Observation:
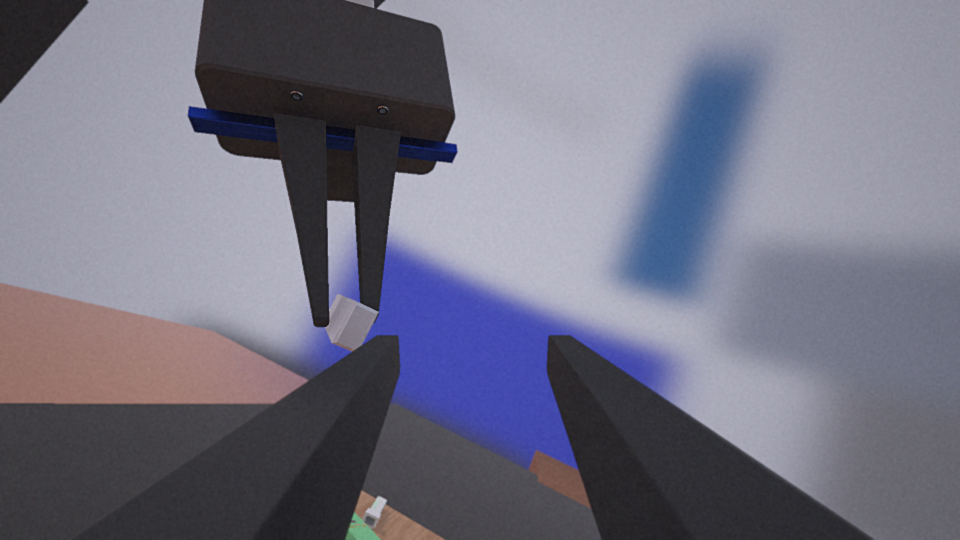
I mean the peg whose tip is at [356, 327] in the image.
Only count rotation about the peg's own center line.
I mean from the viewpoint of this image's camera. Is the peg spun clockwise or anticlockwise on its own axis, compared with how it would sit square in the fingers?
Clockwise
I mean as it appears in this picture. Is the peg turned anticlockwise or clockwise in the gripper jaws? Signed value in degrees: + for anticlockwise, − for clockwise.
-28
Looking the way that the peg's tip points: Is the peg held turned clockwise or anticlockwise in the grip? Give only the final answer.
Anticlockwise
